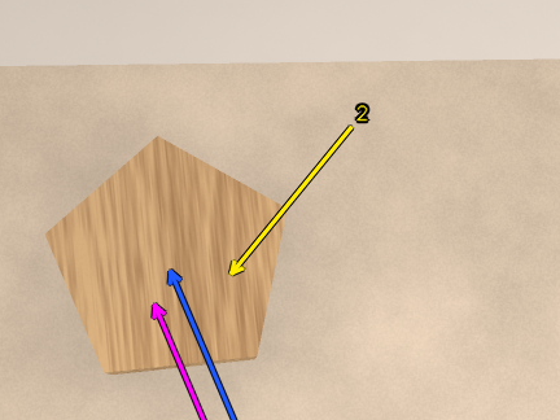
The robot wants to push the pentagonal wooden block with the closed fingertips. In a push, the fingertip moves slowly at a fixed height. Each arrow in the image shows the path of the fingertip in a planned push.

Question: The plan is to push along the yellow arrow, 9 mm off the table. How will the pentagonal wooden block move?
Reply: It slides, and turns clockwise by about 35° (seen from above).

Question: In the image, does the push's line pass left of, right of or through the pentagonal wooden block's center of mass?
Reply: Right of it

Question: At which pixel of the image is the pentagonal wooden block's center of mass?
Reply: (172, 265)

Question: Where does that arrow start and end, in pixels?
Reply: From (350, 127) to (231, 273)
